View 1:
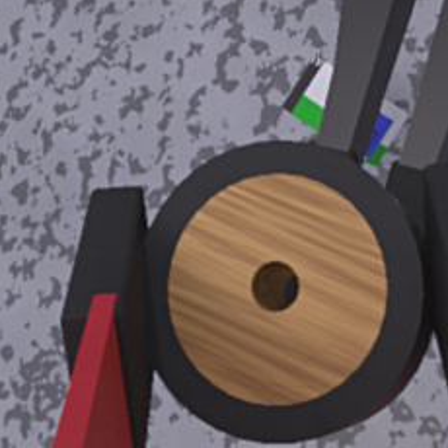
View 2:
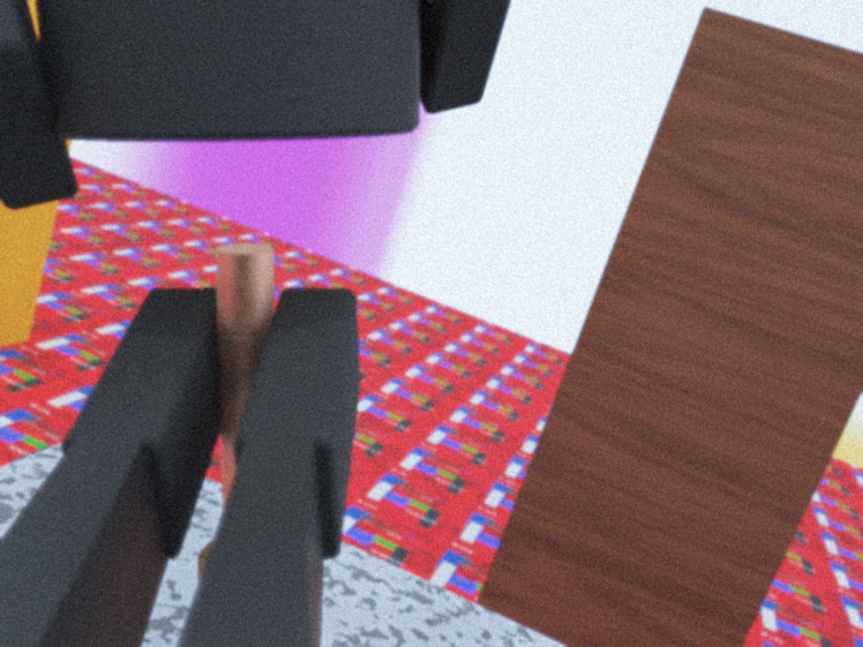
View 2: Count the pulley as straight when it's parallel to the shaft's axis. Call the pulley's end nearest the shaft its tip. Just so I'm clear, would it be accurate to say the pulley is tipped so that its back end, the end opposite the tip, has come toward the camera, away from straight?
No

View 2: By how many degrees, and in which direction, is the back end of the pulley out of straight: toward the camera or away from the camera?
2°, away from the camera

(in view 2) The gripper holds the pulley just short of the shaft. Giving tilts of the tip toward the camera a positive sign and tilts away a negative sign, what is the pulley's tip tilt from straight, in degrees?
+2°

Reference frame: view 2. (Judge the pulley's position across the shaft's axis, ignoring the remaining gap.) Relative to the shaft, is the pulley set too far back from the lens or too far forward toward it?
Too far back from the lens, 3.3 mm.

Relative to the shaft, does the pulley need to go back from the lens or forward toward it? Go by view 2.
Forward toward the lens, 3.3 mm.

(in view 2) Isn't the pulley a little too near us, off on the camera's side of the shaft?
No

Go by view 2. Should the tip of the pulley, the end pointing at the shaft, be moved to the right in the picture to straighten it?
No
